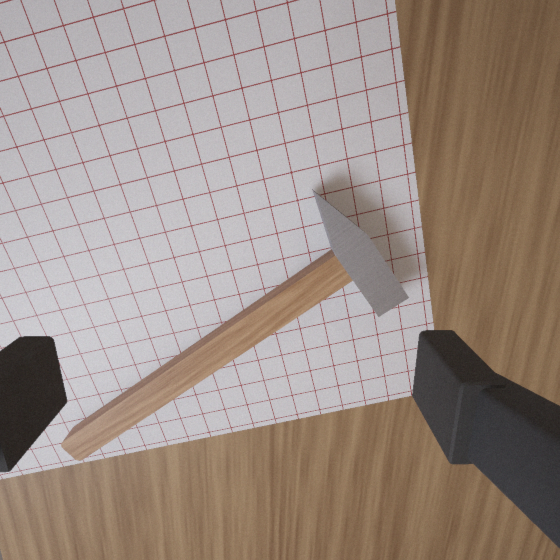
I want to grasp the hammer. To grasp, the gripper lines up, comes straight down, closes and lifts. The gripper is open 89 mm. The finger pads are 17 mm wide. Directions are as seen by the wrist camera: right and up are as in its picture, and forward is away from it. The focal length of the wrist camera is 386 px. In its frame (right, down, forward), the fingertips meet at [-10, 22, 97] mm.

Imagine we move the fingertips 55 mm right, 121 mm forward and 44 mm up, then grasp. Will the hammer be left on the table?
No.

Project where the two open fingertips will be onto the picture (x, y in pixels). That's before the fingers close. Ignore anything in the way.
[280, 243] and [437, 241]

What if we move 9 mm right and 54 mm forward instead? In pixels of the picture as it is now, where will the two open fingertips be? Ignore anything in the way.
[163, 337] and [389, 334]

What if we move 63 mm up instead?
[62, 121] and [414, 118]

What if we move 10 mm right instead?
[102, 370] and [455, 364]
